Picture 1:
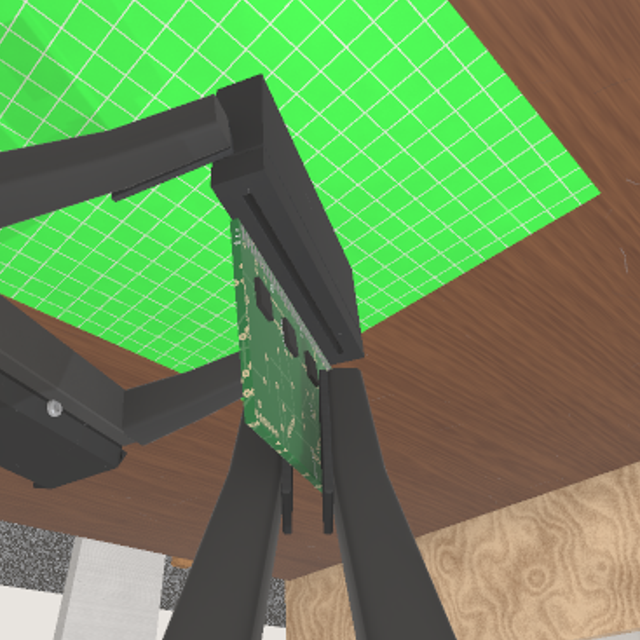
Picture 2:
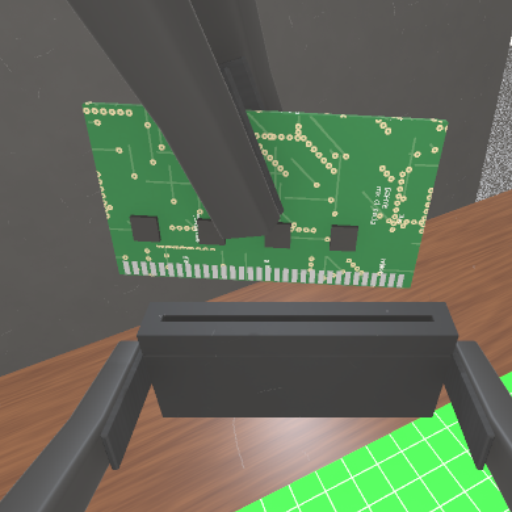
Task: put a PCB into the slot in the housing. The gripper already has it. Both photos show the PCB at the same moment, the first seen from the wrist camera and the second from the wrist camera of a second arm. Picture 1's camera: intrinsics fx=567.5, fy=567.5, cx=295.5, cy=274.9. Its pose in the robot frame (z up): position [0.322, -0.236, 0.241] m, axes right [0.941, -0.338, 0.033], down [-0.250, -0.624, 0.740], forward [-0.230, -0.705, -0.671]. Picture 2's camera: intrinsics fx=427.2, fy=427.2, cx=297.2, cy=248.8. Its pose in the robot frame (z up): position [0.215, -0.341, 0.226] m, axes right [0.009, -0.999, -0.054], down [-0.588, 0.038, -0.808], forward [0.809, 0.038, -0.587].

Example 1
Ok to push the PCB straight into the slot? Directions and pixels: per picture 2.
No. Tilt the PCB's back end 2.6° left and 3.7° closer to the camera, pivoting on its leading end. Shift the PCB 7.5 mm right. Then push it straight in.

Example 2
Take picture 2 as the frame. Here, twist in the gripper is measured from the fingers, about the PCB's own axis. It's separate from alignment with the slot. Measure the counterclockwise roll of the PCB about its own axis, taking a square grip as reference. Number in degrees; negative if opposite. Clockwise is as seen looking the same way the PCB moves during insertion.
17.5

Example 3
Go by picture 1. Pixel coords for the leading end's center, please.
[294, 313]

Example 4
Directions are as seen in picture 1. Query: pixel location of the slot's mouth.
[302, 288]

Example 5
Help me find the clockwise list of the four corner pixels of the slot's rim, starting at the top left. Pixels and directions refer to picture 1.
[244, 199], [252, 196], [343, 351], [337, 353]

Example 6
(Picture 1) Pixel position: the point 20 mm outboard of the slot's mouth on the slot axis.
[307, 359]

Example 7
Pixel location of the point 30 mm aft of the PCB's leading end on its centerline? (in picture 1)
[314, 444]

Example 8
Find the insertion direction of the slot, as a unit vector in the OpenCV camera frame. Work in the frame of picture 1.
[-0.05, -0.77, 0.63]

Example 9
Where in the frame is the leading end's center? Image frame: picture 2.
[265, 279]

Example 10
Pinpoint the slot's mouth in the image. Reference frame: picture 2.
[297, 318]

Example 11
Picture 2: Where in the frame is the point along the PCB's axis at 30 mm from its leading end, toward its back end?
[265, 154]

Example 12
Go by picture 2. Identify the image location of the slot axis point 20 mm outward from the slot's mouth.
[297, 253]

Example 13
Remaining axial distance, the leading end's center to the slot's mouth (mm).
12.4 mm

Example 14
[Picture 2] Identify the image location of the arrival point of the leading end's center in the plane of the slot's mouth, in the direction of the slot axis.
[267, 318]

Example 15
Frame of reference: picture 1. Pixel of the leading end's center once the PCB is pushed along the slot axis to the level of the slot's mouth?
[291, 270]

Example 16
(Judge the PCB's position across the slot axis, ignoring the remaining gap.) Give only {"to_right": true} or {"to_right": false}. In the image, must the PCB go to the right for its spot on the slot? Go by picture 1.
{"to_right": true}

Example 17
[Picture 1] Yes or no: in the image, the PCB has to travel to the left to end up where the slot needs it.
No
